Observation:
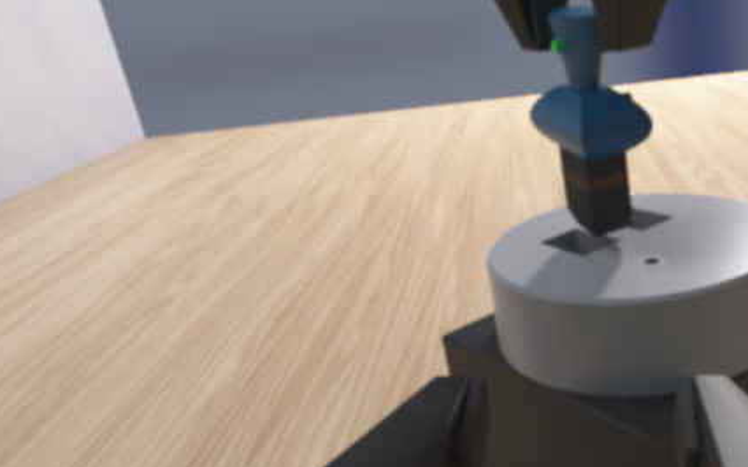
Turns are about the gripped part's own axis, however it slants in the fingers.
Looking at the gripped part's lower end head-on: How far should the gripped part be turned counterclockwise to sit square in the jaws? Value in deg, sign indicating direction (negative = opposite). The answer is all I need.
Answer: -17

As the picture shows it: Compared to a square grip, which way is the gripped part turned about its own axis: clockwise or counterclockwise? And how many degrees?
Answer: Clockwise, 17°

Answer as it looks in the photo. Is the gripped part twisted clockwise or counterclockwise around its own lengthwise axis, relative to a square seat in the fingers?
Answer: Clockwise

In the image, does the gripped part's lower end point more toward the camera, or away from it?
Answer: Away

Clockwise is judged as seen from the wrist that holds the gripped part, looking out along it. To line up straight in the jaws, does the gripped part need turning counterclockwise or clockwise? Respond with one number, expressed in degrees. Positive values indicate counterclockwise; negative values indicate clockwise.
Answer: 17
